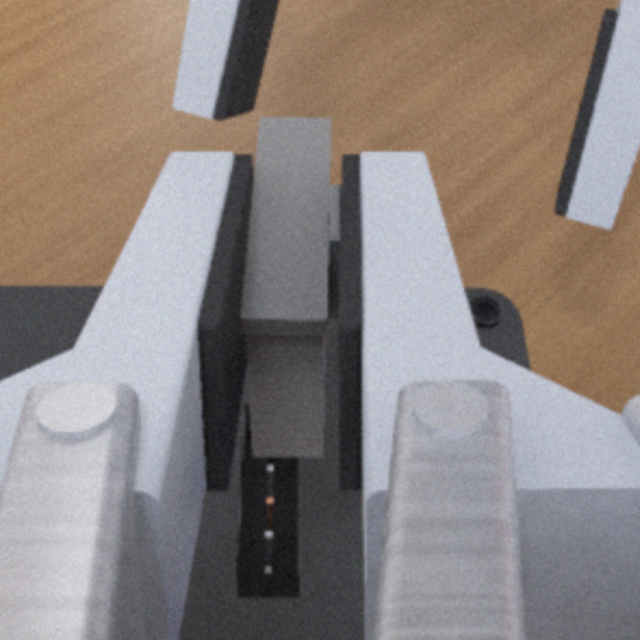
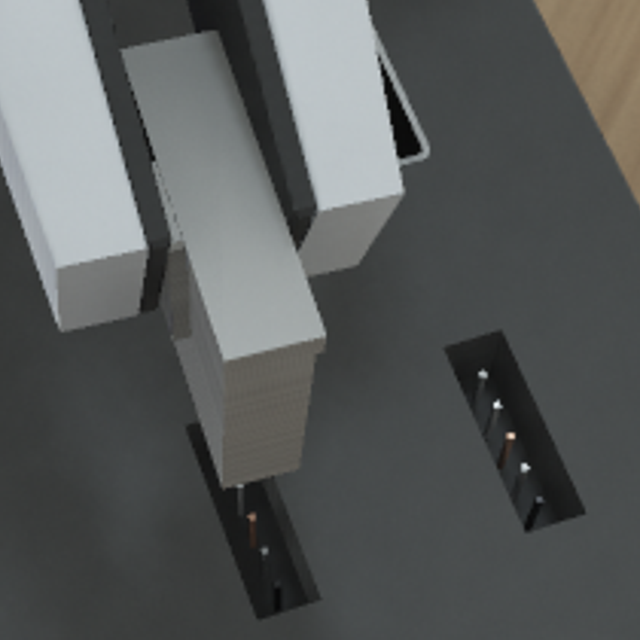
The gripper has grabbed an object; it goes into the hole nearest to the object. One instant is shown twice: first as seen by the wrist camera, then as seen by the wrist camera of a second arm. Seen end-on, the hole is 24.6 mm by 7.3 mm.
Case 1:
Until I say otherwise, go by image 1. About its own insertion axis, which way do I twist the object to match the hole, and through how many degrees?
Counterclockwise, through 2 degrees.
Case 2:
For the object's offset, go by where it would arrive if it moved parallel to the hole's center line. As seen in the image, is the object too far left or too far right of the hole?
Too far right
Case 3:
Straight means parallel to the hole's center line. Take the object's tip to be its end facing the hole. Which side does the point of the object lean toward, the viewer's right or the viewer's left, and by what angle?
The viewer's right, 2°
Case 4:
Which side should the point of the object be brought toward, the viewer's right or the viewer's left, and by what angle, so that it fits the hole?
The viewer's left, 2°
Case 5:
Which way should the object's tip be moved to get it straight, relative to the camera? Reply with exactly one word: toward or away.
away
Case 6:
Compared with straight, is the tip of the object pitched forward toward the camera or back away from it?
The tip is pitched forward toward the camera.
